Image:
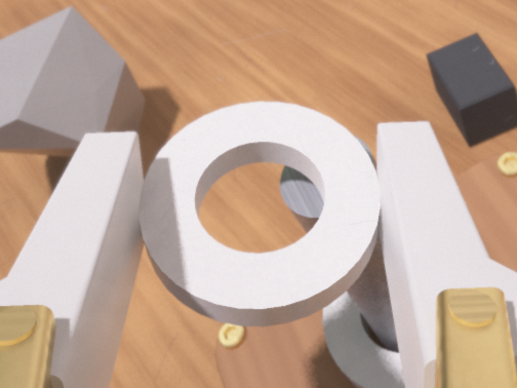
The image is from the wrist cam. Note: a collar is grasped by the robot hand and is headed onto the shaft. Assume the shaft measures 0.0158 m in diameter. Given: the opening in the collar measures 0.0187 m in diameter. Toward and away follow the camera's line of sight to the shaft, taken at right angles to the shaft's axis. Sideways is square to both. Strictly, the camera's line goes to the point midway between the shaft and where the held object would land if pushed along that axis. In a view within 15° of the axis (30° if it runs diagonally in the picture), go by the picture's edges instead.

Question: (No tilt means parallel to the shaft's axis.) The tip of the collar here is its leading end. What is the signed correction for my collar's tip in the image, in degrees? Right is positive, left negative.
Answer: 17.1°
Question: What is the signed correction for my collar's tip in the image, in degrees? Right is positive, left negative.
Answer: 17.1°
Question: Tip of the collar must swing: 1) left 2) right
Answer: 2
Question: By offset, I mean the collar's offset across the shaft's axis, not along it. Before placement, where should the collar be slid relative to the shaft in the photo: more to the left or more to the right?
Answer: It should be slid more to the right.
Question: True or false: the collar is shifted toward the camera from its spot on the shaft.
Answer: True
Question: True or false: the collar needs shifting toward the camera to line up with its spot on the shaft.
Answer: False
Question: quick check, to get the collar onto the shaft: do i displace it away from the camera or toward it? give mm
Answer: away from the camera, 5 mm
